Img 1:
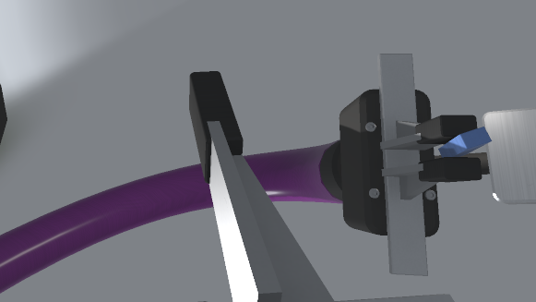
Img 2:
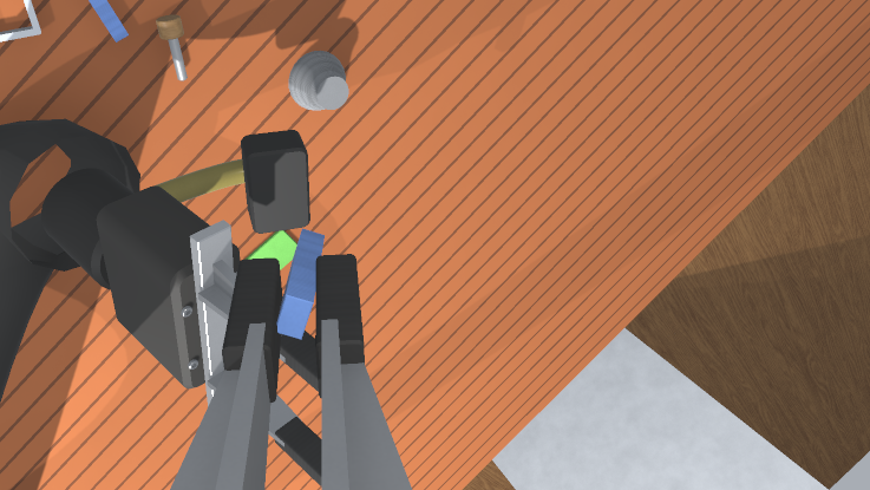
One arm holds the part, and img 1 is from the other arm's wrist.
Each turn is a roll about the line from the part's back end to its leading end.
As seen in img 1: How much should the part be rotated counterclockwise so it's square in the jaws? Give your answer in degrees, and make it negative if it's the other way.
-20
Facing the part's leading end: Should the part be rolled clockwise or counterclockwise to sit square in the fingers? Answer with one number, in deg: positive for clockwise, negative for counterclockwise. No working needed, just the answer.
20
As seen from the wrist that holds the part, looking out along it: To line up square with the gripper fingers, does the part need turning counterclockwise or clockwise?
counterclockwise
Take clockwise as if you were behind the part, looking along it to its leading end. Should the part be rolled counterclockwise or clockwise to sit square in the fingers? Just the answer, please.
counterclockwise
